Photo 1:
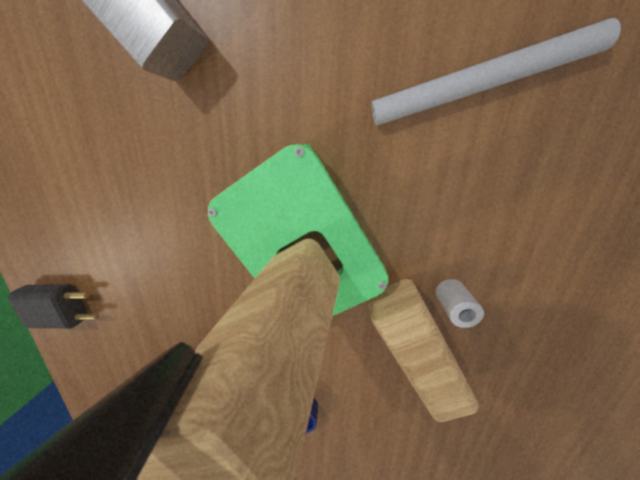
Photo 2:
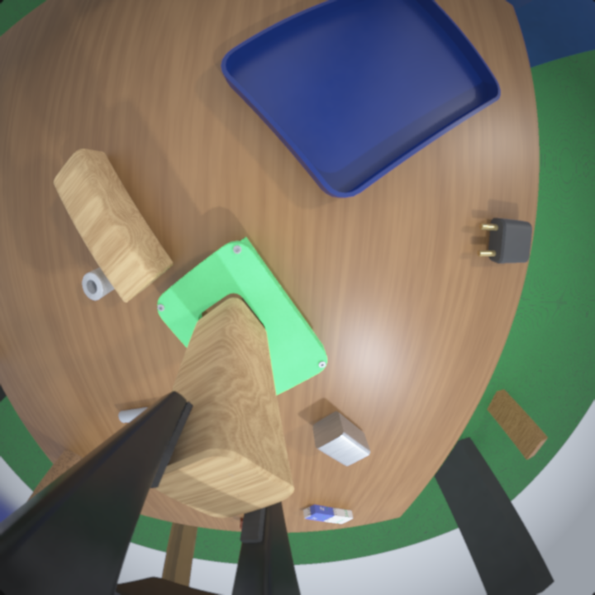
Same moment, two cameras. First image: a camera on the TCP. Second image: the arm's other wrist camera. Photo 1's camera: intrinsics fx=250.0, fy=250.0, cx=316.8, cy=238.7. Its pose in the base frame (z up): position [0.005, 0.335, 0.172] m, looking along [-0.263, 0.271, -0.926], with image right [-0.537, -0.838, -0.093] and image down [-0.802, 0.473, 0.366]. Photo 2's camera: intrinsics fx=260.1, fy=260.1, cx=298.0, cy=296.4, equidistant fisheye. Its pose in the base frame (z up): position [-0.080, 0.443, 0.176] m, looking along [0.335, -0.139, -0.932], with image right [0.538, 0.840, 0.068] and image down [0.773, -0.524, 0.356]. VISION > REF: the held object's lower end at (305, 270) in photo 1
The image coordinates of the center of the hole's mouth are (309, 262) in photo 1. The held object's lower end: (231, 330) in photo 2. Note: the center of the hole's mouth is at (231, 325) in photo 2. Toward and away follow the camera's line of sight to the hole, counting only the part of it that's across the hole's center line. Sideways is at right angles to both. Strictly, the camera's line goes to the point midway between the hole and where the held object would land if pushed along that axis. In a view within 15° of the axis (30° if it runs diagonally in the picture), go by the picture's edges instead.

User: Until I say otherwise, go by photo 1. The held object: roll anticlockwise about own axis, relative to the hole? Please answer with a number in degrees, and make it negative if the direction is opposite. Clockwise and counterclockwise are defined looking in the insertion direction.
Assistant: 0

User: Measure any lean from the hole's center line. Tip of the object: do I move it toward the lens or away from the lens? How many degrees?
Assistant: Away from the lens, 2°

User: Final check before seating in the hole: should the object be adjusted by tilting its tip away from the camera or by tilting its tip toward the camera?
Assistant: It should be adjusted by tilting its tip 2° away from the camera.

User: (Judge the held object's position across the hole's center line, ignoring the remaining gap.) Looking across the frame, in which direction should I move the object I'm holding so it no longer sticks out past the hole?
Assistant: To the right.

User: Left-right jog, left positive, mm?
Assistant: -1.1 mm

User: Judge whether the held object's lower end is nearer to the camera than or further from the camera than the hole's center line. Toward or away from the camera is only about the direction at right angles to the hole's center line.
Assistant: further

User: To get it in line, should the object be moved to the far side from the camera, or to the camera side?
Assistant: To the camera side, 1.1 mm.
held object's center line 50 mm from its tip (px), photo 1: (270, 339)
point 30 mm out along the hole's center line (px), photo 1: (301, 292)
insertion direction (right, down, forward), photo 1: [0.09, -0.37, 0.93]
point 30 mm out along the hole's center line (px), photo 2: (221, 354)
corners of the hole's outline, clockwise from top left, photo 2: (193, 318), (236, 288), (270, 332), (227, 357)
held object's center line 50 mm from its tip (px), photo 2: (225, 393)
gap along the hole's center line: 7.9 mm
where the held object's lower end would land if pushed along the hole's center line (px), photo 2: (233, 324)
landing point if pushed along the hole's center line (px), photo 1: (307, 263)

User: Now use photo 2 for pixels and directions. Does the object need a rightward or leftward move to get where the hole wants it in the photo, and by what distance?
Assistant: Leftward, 0.9 mm

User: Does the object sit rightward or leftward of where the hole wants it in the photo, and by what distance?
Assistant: Rightward, 0.9 mm
